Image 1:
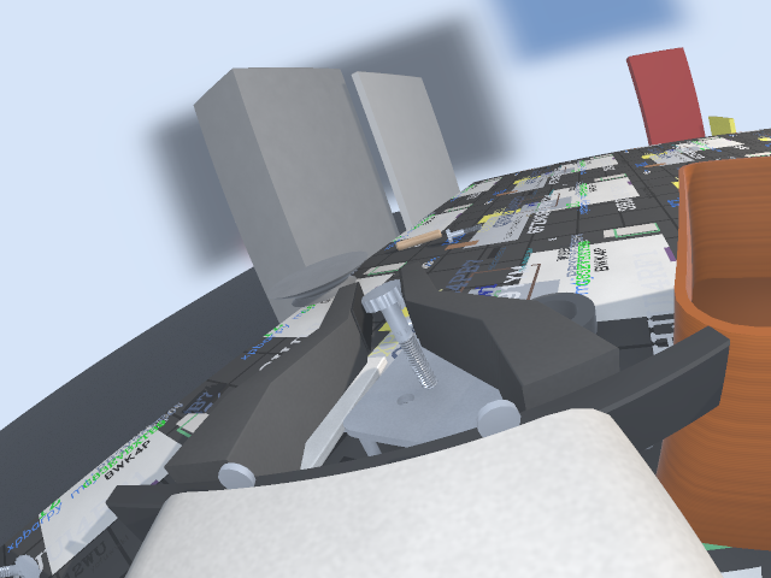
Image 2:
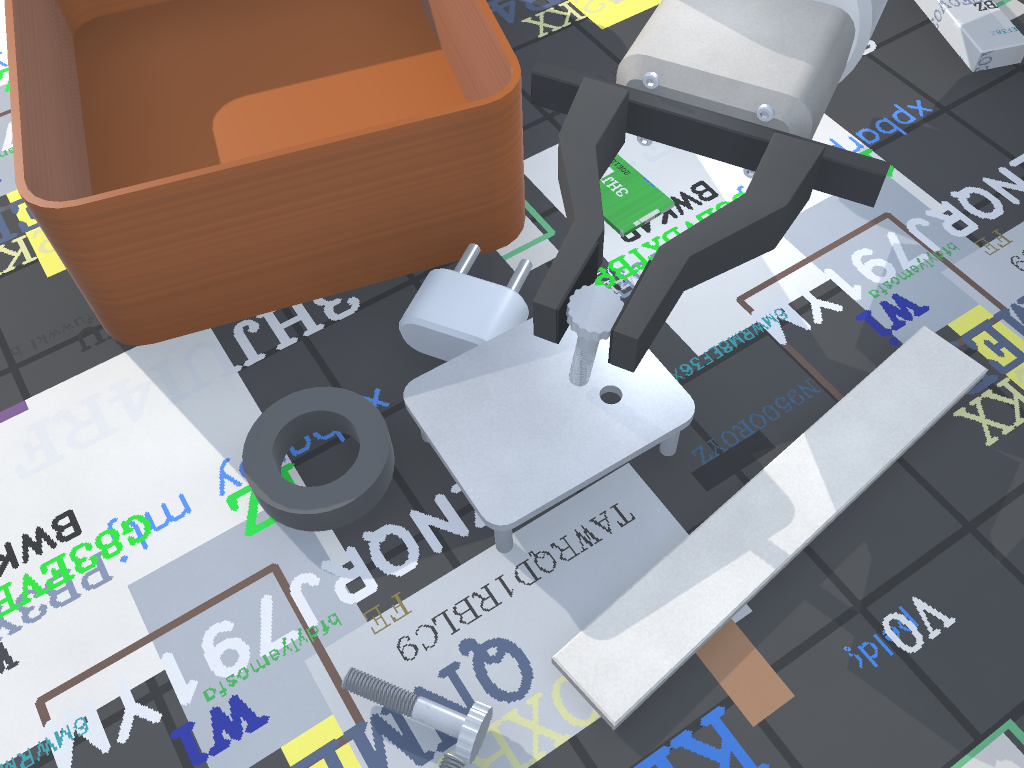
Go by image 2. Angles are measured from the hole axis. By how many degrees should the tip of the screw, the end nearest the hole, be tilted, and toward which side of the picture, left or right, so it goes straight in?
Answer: 6° to the right
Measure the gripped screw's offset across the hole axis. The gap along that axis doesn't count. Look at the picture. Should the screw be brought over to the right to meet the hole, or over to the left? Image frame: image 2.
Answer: right
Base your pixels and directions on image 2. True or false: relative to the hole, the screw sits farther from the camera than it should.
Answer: True
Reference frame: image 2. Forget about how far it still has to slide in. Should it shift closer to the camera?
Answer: Yes
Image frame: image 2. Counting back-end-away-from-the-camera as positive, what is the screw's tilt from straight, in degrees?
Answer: -7 degrees
